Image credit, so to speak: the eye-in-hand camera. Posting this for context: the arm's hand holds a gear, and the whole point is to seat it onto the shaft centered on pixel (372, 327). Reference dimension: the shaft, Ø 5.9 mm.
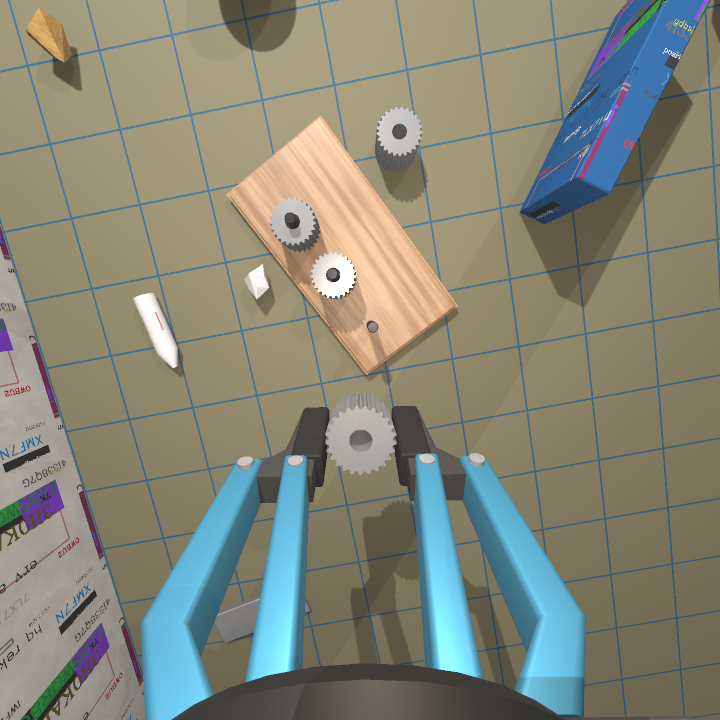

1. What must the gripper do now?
Move the gear 7 mm to the right and 36 mm toward the top of the picture. Then slide it straight on.
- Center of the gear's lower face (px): (360,421)
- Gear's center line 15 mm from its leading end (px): (360,432)
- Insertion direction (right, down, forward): [0.00, -0.14, 0.99]
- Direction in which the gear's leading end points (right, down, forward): [0.00, -0.12, 0.99]

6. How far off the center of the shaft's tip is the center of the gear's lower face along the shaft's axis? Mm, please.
Can't tell exactly when looking along the axis: about 41 to 62 mm. A look from the side would help.
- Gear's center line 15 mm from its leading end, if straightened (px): (360,433)
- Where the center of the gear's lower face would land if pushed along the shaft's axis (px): (360,392)
